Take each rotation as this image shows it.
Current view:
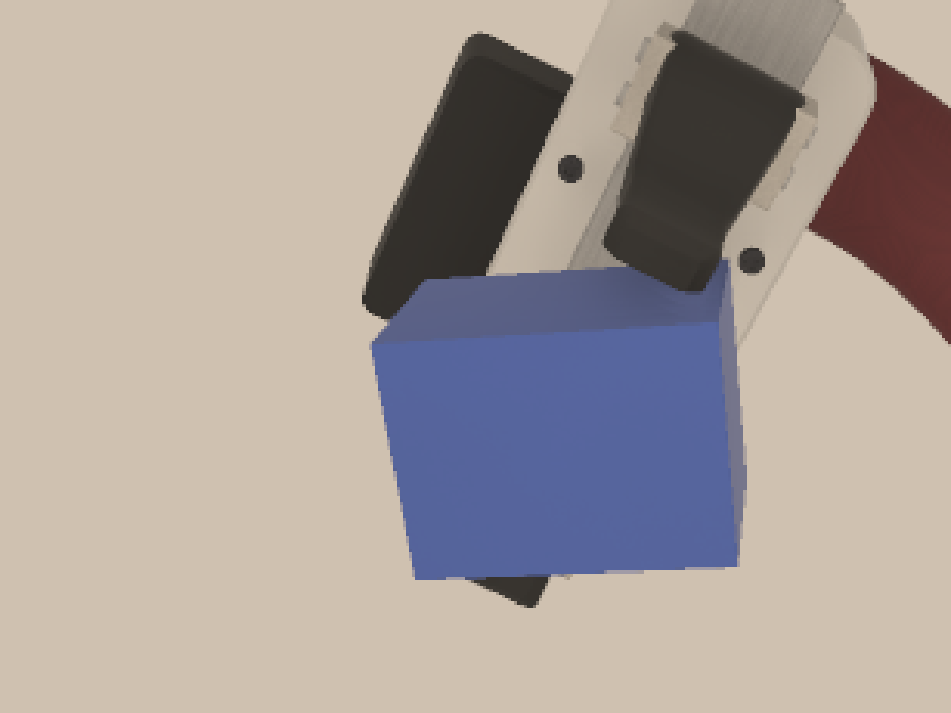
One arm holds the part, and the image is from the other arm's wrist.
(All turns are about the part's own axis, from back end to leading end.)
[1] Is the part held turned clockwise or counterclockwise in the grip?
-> counterclockwise
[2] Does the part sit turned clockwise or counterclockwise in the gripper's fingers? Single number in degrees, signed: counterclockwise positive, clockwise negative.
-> 32
